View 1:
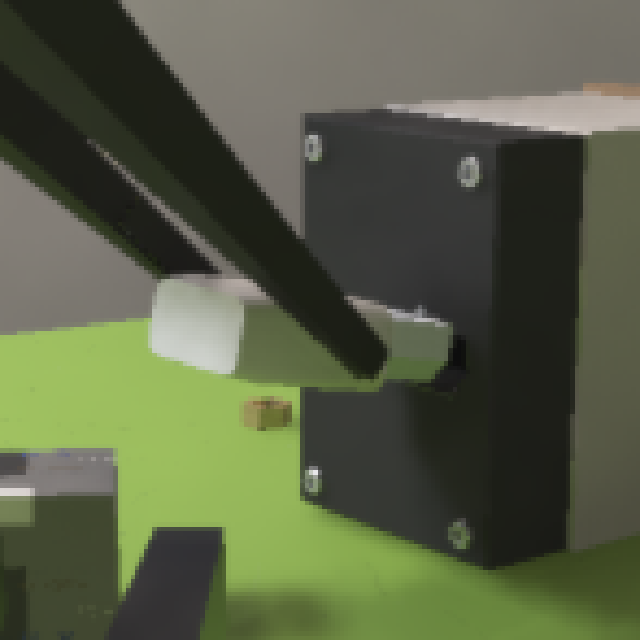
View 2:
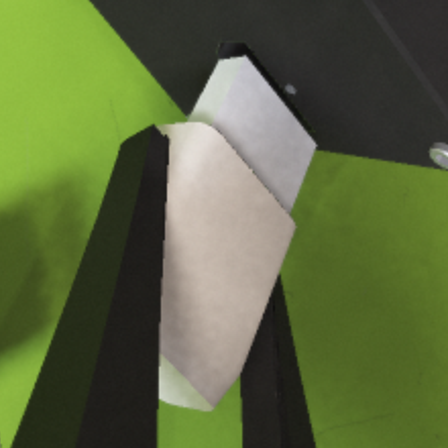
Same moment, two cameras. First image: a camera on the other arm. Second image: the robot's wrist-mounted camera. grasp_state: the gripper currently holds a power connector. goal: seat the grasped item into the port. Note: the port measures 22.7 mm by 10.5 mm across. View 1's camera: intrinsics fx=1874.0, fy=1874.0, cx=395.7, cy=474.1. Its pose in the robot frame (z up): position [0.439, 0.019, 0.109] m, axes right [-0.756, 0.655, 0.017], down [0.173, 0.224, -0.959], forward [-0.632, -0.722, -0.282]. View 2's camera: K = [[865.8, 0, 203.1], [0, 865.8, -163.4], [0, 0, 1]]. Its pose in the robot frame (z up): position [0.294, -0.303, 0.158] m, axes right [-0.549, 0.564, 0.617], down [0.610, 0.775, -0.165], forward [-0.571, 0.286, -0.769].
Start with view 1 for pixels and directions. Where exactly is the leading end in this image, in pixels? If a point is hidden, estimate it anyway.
(404, 343)
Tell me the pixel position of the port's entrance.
(421, 357)
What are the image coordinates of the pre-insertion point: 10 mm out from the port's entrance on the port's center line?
(377, 365)
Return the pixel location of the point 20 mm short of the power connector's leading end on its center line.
(316, 335)
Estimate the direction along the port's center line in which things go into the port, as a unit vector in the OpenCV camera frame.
[0.76, -0.17, 0.63]
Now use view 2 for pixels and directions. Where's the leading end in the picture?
(260, 102)
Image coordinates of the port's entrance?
(260, 85)
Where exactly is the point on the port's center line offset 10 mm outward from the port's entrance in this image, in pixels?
(230, 130)
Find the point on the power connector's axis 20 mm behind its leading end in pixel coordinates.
(213, 202)
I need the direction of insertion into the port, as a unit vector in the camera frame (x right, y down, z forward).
[0.55, -0.61, 0.57]
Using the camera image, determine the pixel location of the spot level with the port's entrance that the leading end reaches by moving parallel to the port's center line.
(270, 86)
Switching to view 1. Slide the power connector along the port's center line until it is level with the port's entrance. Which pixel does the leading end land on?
(421, 340)
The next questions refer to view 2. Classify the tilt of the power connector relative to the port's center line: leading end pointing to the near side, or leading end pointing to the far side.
Far side
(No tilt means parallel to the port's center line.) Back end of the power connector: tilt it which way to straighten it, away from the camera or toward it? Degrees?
Away from the camera, 9°
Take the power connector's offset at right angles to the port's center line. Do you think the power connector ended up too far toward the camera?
Yes
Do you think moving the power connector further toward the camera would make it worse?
Yes
